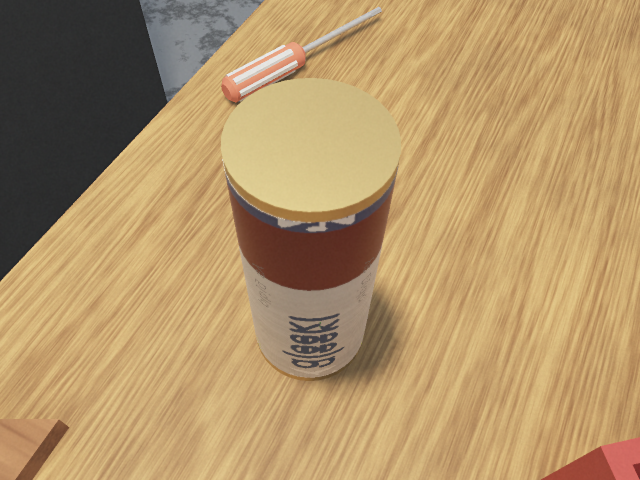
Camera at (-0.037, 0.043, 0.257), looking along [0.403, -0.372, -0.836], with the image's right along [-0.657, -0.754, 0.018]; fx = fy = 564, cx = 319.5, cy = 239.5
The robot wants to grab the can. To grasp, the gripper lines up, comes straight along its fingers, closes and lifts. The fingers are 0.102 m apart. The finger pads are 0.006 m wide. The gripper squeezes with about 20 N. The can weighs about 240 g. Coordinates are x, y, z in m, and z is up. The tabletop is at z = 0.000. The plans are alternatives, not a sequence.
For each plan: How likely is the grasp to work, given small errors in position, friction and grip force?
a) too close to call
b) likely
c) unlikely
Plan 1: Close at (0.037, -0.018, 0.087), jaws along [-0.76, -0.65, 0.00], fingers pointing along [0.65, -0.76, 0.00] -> c
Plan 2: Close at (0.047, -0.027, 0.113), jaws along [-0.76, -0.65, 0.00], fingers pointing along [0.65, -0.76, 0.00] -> b
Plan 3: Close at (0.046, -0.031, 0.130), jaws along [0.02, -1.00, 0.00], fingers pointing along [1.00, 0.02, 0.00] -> b
